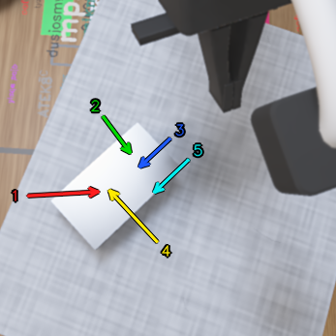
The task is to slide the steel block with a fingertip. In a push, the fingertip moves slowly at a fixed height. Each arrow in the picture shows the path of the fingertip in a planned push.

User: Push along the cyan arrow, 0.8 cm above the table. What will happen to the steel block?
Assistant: It slides, and turns clockwise by about 15° (seen from above).
